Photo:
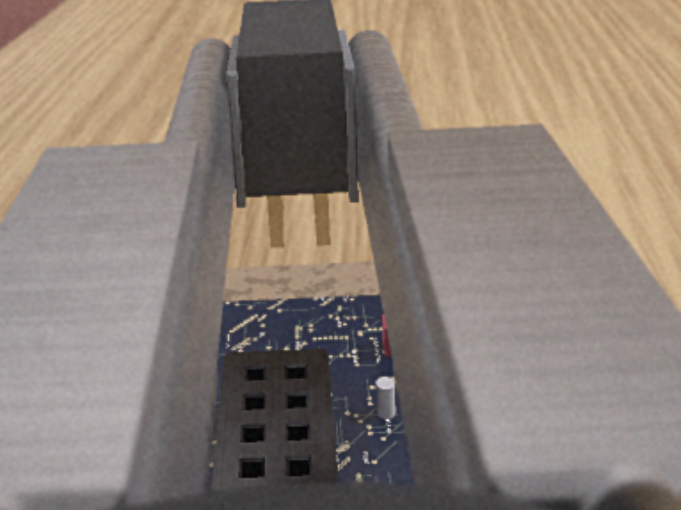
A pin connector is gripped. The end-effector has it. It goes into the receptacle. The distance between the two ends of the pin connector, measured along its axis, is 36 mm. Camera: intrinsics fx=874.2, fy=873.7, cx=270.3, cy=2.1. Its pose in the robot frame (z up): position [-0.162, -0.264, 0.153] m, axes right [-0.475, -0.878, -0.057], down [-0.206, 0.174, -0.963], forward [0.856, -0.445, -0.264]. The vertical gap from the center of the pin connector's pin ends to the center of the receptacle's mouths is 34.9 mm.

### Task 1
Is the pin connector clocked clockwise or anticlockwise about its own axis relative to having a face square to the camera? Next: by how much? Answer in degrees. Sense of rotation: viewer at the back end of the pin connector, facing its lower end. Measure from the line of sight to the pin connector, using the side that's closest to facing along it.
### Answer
0°
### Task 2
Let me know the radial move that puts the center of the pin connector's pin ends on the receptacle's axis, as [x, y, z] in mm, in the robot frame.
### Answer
[-8.2, 11.7, 0.0]
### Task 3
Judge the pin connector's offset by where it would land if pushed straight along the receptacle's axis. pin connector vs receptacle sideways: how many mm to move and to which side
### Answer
7 mm, left
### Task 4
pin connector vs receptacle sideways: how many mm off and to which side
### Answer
7 mm, right
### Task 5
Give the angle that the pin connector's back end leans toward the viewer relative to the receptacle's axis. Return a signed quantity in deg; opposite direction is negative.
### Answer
0
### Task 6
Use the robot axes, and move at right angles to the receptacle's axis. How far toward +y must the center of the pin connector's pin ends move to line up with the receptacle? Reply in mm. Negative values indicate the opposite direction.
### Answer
12
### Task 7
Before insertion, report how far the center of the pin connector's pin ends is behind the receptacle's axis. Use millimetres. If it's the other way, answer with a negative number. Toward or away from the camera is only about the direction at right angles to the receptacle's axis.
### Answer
13
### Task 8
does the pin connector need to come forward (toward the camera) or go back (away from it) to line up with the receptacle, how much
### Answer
forward, 13 mm
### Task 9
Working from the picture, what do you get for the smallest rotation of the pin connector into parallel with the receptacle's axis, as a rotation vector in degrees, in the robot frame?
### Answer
[0, 0, 0]
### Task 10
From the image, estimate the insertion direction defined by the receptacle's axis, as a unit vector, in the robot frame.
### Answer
[0.00, 0.00, -1.00]
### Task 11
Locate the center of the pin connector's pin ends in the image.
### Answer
(298,209)
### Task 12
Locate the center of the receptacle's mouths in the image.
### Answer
(275,415)
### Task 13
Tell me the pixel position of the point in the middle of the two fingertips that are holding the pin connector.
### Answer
(292,93)
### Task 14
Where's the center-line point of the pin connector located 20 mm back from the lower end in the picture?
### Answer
(293,109)
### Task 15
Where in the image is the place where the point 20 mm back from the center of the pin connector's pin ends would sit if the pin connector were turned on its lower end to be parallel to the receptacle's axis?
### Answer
(293,110)
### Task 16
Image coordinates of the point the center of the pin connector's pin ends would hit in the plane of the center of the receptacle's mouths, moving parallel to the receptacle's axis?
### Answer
(307,368)
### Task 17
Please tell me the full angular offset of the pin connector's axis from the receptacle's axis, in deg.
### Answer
0
